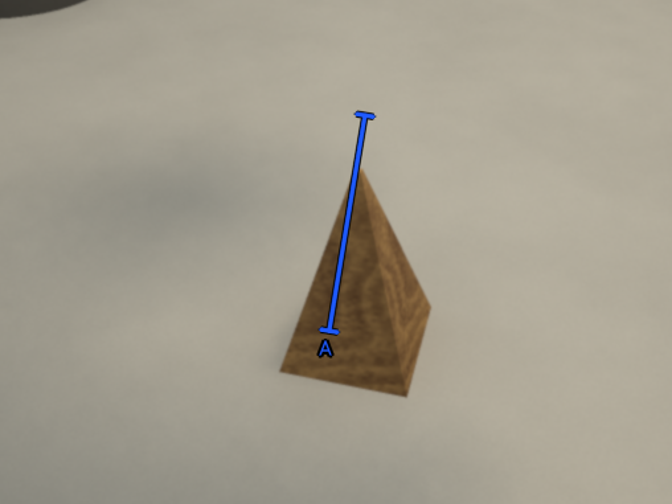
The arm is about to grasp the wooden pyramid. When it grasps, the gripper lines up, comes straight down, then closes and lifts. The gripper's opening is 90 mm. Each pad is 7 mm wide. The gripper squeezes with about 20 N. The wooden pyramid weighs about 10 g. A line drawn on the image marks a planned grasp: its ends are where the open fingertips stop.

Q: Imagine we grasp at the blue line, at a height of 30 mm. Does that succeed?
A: Yes.
